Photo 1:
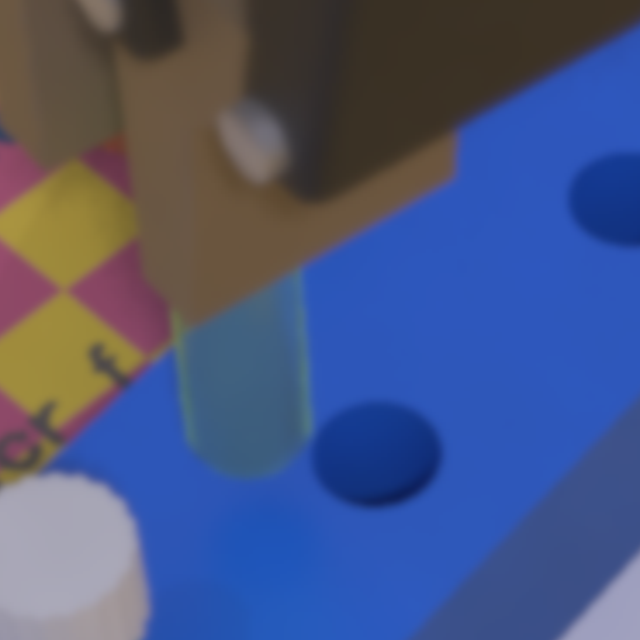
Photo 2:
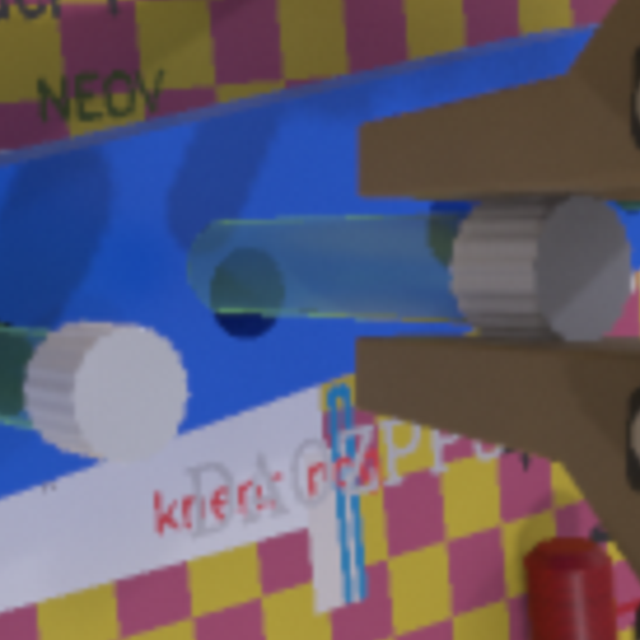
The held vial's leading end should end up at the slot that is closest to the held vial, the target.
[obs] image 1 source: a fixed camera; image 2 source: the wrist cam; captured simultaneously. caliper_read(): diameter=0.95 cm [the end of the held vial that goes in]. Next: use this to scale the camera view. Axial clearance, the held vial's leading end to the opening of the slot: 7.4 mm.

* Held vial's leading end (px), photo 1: (249, 433)
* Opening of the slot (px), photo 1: (376, 454)
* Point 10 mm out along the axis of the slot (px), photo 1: (370, 376)
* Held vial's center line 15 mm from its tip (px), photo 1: (237, 305)
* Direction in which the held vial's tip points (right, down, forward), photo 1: [0.01, 0.60, 0.80]
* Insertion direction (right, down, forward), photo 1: [0.02, 0.58, 0.81]
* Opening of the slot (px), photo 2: (247, 293)
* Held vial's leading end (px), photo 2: (220, 266)
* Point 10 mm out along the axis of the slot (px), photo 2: (306, 296)
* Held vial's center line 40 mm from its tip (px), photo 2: (529, 268)
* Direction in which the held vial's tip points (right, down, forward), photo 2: [-0.54, -0.02, 0.84]
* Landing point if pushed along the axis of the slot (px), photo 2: (179, 265)
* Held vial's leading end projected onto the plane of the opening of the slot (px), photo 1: (256, 490)

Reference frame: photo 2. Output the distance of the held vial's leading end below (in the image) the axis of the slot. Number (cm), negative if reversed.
-0.28

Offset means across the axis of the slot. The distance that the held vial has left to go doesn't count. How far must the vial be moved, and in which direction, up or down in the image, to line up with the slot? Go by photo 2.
2.8 mm down

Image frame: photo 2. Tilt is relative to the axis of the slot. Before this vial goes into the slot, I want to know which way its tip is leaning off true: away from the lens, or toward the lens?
Toward the lens

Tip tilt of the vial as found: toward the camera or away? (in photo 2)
As found, the tip is tilted 2° toward the camera.

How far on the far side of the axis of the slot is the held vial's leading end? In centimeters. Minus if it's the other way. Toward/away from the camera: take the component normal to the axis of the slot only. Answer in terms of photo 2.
-0.94

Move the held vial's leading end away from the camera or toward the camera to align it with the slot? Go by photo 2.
Away
